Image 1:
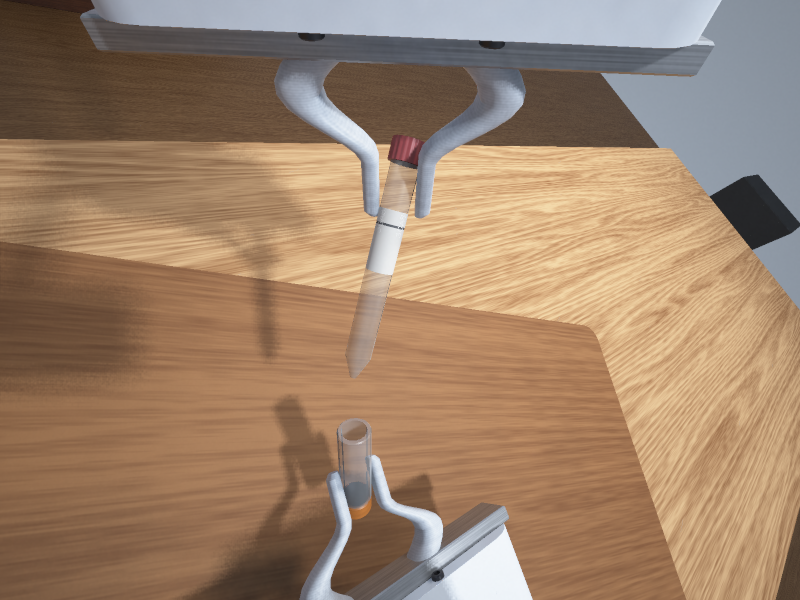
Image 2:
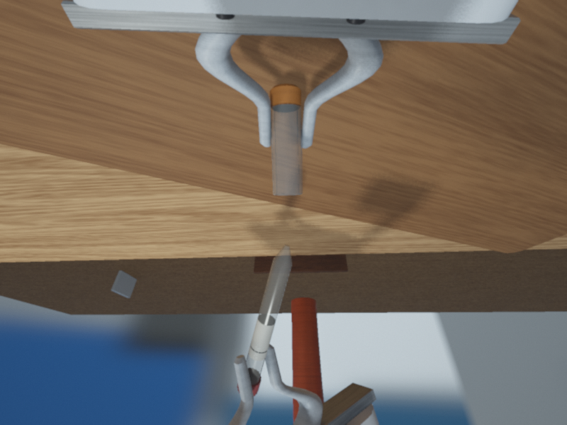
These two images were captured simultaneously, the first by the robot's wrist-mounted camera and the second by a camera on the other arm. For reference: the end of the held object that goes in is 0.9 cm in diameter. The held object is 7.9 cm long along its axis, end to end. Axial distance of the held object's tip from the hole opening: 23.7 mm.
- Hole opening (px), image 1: (354, 430)
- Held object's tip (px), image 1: (353, 376)
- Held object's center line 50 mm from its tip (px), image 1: (387, 237)
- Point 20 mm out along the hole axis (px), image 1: (352, 388)
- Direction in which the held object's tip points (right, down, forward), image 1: [-0.25, 0.94, 0.24]
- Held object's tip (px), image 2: (287, 245)
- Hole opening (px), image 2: (287, 194)
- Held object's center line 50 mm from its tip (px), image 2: (261, 338)
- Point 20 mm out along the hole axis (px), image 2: (289, 238)
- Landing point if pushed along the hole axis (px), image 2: (286, 194)
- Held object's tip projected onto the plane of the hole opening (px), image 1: (354, 426)
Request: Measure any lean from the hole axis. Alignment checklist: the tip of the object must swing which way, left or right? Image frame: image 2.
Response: left
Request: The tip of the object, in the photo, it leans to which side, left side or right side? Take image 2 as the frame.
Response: right
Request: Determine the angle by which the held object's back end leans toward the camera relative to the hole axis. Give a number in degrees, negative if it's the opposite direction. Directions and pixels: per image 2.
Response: -2
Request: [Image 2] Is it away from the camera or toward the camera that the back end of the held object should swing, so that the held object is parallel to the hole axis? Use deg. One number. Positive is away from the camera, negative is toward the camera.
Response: -2
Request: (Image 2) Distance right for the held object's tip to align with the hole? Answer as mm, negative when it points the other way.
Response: 0.9
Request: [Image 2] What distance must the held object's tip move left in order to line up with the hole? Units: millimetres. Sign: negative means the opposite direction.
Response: -0.9
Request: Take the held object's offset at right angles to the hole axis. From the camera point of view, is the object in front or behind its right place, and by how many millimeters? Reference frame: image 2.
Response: Behind, 1.4 mm
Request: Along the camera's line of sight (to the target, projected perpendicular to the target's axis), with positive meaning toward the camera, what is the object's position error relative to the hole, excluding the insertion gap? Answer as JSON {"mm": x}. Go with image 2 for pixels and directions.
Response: {"mm": -1.4}
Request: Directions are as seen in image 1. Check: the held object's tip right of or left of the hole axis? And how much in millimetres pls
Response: Right, 0.2 mm
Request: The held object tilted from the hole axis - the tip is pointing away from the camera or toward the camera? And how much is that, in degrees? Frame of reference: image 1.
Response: Toward, 9°
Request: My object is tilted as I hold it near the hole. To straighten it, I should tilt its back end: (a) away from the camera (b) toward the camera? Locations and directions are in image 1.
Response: b
